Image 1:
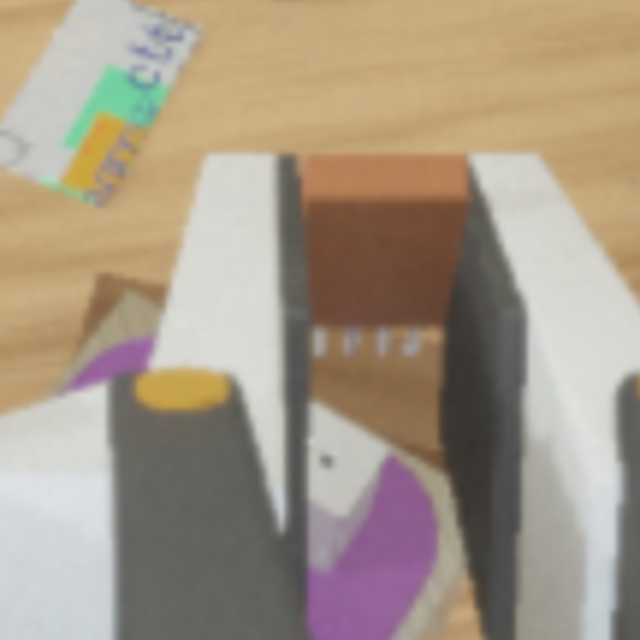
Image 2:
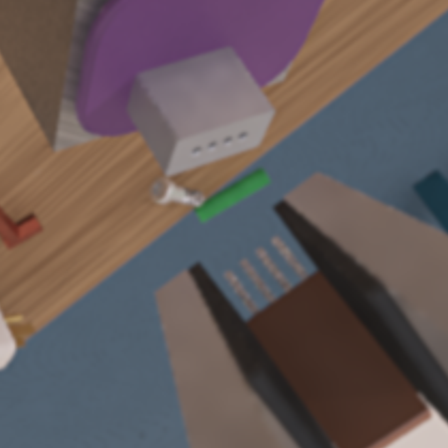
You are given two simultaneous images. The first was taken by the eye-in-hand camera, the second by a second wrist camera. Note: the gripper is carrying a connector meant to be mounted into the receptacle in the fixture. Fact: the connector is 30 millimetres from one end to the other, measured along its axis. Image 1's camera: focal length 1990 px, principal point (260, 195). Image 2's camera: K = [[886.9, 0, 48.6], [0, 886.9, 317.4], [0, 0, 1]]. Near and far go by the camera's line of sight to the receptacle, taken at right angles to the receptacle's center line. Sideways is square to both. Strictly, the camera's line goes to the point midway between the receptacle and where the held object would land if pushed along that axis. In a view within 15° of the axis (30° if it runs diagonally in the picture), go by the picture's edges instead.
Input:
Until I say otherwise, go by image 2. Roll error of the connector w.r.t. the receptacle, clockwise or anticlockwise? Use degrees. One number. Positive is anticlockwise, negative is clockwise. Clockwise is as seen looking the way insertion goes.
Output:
32
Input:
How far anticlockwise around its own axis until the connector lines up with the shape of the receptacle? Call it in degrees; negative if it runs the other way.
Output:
-32
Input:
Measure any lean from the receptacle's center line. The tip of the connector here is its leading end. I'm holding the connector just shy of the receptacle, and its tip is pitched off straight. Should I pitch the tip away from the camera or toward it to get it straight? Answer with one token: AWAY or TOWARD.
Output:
TOWARD
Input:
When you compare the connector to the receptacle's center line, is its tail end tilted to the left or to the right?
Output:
Right
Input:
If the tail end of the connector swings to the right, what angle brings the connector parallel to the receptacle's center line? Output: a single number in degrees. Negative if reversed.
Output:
-5
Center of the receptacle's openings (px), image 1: (289, 437)
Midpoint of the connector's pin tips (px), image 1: (365, 349)
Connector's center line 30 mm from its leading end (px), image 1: (386, 174)
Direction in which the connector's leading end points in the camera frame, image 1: [0.00, 0.46, 0.89]
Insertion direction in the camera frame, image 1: [-0.09, 0.55, 0.83]
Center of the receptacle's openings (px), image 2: (219, 143)
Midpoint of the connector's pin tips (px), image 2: (250, 256)
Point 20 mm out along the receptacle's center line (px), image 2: (293, 258)
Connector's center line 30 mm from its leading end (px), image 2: (391, 440)
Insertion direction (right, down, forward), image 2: [-0.41, -0.83, 0.38]
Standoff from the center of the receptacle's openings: 16.8 mm
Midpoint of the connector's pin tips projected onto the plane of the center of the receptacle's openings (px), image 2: (191, 160)
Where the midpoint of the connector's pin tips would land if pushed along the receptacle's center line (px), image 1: (341, 442)
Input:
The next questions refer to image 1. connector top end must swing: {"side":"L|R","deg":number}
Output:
{"side":"R","deg":3}
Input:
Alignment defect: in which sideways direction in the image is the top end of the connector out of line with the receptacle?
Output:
Left
